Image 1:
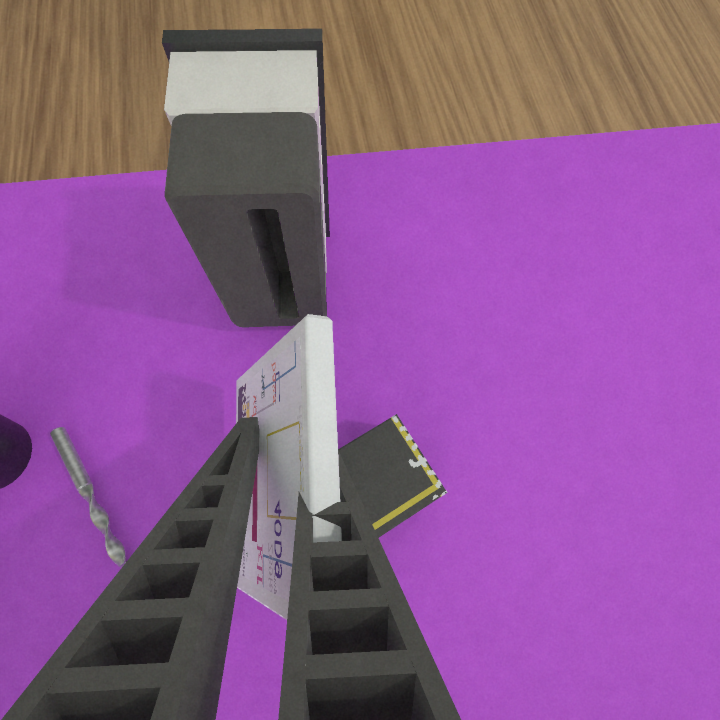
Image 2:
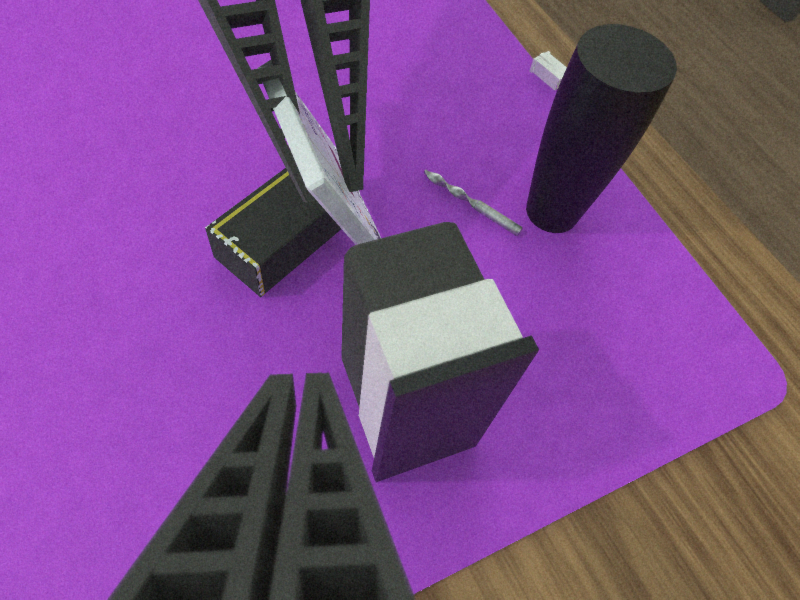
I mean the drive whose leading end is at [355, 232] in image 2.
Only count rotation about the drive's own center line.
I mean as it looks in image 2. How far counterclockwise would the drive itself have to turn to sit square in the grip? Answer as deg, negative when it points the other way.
-25
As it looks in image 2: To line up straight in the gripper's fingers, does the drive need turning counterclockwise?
No
